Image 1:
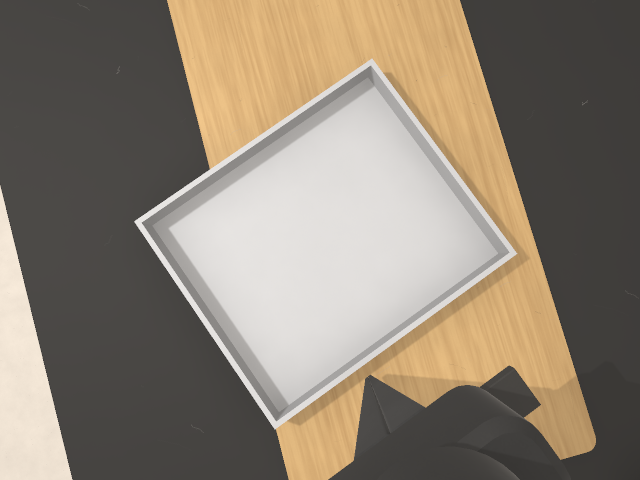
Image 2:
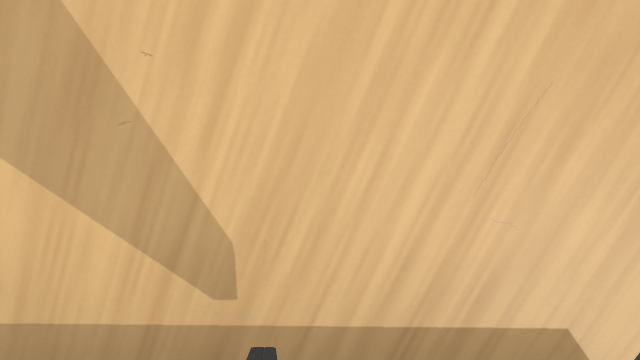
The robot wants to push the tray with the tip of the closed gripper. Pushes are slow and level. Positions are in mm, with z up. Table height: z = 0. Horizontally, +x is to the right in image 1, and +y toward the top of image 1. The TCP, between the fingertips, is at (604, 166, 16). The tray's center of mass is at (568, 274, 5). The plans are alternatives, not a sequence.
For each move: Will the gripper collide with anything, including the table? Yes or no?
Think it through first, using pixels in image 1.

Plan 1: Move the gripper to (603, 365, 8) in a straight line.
Path of the gripper's tip: (373, 383) to (368, 126)
Height above the table: 16 mm to 8 mm
After 12 mm, a finger hits the tray at (367, 361).
Answer: Yes

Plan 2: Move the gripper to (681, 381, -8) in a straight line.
Path of the gripper's tip: (373, 383) to (458, 113)
Height above the table: 16 mm to -8 mm
After 16 mm, a finger hits the tray at (375, 356).
Answer: Yes
